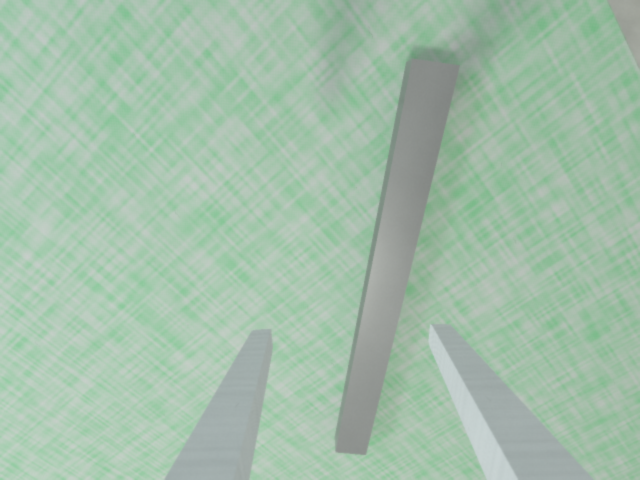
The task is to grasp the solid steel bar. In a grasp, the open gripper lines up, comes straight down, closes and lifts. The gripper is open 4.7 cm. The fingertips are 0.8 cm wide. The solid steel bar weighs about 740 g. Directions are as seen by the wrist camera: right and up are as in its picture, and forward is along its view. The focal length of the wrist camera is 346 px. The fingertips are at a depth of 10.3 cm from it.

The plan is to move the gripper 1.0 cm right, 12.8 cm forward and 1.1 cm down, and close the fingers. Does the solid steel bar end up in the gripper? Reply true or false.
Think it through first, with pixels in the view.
Open fingertips: (313, 300) and (383, 298)
Their height above the table: 0.6 cm
Way in: a finger hits the solid steel bar at (385, 300).
Answer: false

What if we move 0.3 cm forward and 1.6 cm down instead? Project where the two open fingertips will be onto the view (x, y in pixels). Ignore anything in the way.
(273, 384) and (425, 380)

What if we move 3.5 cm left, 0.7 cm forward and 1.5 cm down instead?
(165, 377) and (312, 373)

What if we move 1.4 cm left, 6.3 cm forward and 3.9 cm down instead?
(261, 380) and (358, 377)

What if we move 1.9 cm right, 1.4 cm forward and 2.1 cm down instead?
(334, 386) and (473, 383)
